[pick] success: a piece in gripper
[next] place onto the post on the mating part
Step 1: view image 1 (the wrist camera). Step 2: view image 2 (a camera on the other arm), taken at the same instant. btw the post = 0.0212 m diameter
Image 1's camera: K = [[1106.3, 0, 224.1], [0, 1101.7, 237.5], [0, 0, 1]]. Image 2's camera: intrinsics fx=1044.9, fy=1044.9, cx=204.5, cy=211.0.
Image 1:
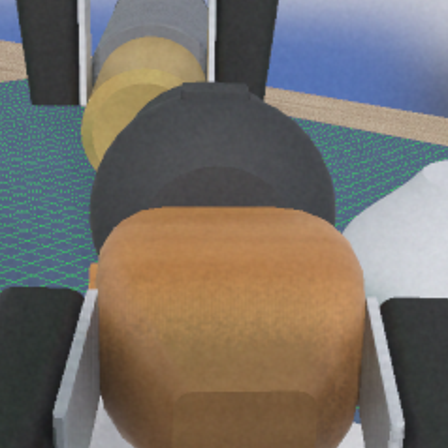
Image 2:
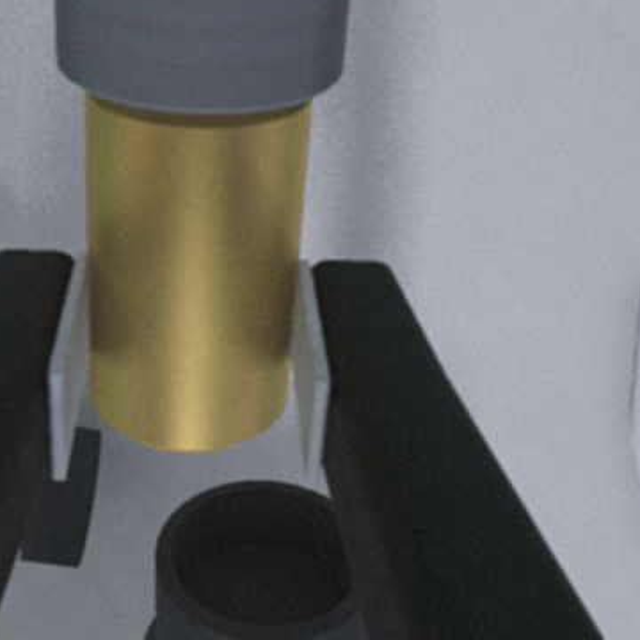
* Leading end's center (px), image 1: (206, 168)
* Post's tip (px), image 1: (145, 135)
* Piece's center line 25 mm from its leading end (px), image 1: (214, 223)
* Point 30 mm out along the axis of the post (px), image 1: (138, 188)
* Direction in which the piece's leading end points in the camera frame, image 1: [-0.05, -0.33, 0.94]
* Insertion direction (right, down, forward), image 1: [-0.03, -0.33, 0.94]
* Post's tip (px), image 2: (188, 401)
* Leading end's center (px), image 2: (265, 552)
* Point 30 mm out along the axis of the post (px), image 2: (181, 607)
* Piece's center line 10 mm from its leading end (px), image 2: (262, 615)
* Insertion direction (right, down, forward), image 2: [0.03, -0.90, -0.44]
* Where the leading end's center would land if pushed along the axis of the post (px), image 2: (276, 406)
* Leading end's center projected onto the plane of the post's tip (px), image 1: (204, 134)
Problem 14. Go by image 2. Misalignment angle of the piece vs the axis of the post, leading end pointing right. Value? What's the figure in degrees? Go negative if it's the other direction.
-1
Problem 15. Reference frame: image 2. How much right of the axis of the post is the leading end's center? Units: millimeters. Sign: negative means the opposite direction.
9.5
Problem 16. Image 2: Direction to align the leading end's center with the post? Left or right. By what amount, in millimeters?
9.5 mm left
